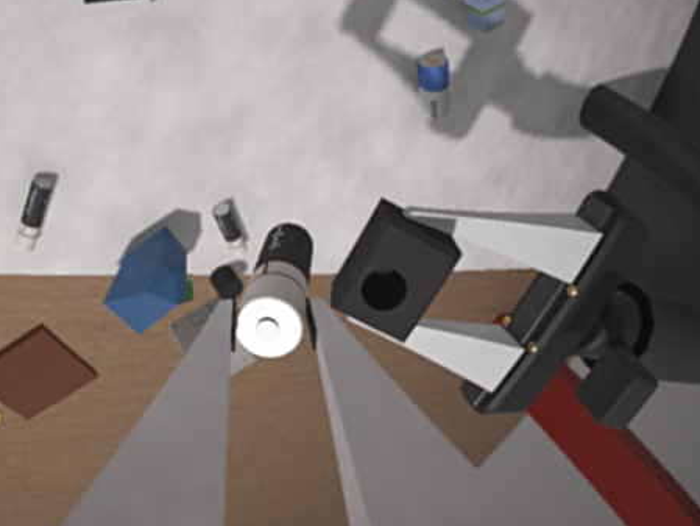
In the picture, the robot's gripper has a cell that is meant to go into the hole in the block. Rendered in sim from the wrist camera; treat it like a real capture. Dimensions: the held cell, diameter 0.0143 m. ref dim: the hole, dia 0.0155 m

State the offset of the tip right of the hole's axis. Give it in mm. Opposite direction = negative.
-29.4
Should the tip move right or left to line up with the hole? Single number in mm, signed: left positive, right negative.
-29.4
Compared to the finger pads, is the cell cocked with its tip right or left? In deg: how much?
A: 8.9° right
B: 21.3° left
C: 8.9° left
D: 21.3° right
A
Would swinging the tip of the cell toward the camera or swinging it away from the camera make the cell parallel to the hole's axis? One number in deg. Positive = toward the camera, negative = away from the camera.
0.0
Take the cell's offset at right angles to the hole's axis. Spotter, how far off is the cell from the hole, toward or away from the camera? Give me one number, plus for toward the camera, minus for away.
+21.9 mm
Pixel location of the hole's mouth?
[384, 290]
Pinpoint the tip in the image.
[289, 245]
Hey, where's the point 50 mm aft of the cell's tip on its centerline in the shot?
[268, 328]
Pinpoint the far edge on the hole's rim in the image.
[383, 311]
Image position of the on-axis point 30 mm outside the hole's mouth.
[391, 334]
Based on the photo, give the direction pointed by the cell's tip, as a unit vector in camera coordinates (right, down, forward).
[0.16, -0.31, 0.94]
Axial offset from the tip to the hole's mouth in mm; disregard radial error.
17.1 mm
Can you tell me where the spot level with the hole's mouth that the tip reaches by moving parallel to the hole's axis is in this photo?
[293, 227]
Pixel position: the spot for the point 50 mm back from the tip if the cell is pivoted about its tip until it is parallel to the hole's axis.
[268, 328]
